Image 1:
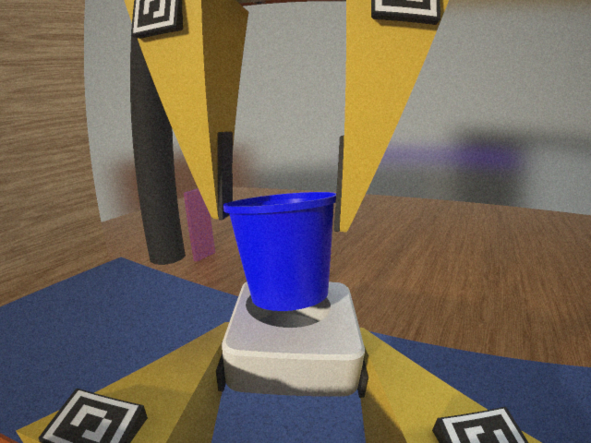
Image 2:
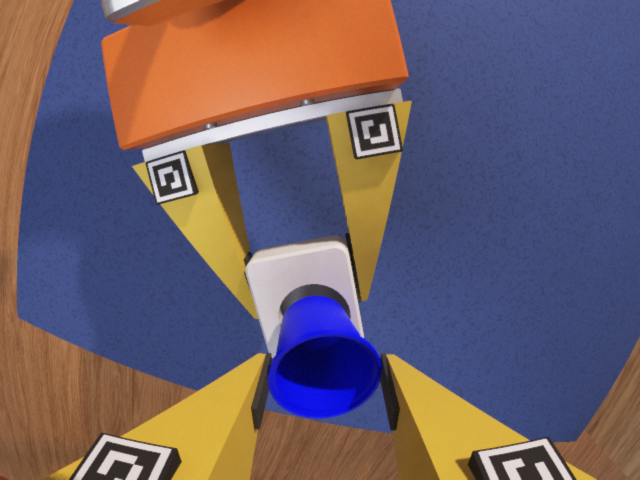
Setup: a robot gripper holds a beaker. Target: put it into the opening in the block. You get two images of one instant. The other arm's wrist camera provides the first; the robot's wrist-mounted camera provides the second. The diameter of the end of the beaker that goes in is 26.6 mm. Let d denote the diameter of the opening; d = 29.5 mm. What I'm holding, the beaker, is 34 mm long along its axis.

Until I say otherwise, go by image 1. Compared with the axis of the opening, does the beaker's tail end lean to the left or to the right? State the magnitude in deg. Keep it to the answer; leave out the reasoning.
left, 7°
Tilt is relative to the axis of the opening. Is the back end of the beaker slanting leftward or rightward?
It slants leftward.
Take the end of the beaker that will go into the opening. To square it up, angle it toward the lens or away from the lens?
Away from the lens
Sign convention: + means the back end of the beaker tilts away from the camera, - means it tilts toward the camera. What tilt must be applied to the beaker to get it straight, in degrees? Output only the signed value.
-7
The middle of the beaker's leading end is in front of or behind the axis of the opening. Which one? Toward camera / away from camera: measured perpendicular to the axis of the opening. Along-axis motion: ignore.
behind
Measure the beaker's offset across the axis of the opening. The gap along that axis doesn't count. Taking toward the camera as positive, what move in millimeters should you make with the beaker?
2 mm
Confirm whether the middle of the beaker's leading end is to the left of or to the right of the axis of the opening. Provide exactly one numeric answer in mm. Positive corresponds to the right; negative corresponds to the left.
0
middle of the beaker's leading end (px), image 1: (289, 294)
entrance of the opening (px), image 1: (288, 303)
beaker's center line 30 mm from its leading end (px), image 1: (281, 209)
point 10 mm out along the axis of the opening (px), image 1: (289, 278)
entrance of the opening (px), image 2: (314, 317)
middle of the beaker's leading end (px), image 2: (314, 324)
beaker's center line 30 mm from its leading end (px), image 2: (324, 373)
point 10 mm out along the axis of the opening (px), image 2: (313, 329)
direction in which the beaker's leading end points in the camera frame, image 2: [-0.12, -0.35, 0.93]
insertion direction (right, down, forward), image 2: [0.03, -0.26, 0.97]
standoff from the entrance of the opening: 2 mm
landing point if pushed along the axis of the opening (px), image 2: (314, 321)
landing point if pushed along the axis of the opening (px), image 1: (289, 300)
